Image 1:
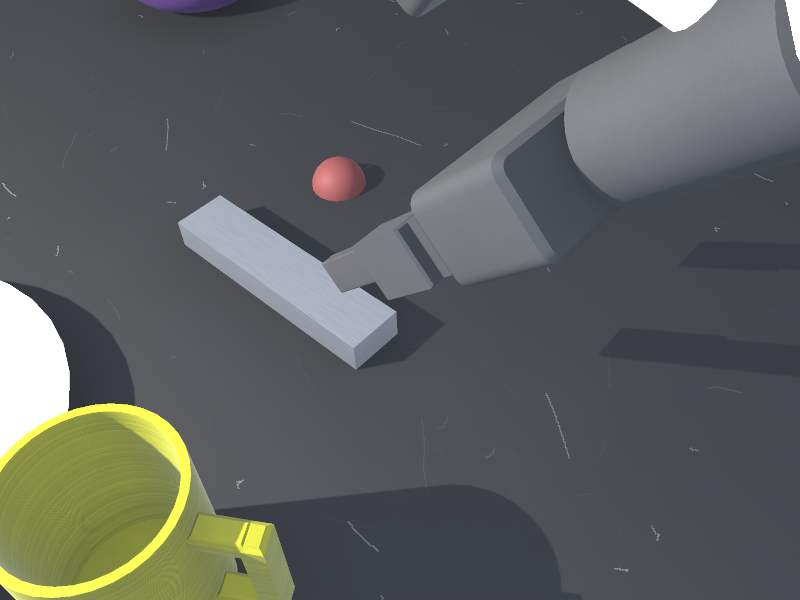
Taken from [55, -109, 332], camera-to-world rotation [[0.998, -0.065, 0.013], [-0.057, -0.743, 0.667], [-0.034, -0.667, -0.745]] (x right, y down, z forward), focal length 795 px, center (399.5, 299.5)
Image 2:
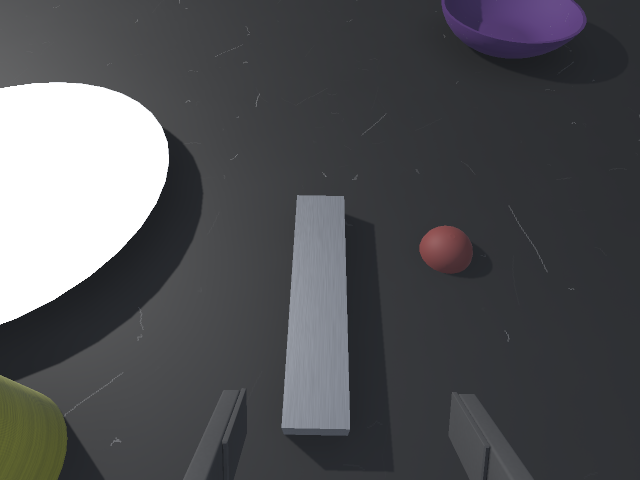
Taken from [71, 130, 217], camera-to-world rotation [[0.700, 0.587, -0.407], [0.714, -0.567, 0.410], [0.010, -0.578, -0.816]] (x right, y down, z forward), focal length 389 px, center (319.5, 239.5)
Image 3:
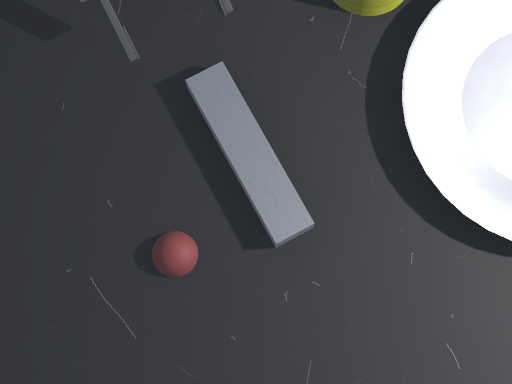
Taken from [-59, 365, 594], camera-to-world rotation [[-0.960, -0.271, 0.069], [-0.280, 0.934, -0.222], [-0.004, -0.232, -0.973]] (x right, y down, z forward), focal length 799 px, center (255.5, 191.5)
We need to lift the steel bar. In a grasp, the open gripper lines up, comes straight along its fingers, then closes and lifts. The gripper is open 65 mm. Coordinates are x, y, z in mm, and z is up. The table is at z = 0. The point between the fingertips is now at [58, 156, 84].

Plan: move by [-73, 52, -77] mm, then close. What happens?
It's held firmly, and lifts cleanly.

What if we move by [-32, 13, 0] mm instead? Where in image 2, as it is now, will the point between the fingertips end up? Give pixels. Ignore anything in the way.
[307, 318]

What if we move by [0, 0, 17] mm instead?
[352, 399]

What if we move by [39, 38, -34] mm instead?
[481, 435]

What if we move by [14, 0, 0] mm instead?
[381, 446]

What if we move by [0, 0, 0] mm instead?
[349, 412]

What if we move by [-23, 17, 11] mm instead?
[336, 315]
